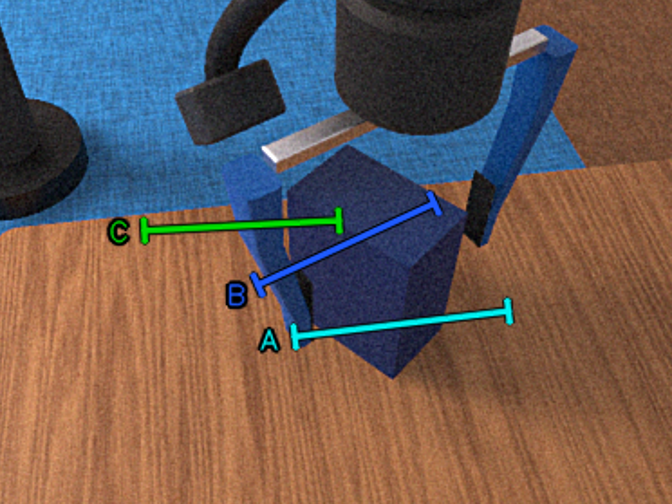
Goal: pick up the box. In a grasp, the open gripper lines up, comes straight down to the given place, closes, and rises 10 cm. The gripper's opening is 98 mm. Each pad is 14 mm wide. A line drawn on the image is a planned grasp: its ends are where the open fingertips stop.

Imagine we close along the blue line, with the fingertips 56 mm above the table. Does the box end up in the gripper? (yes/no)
yes
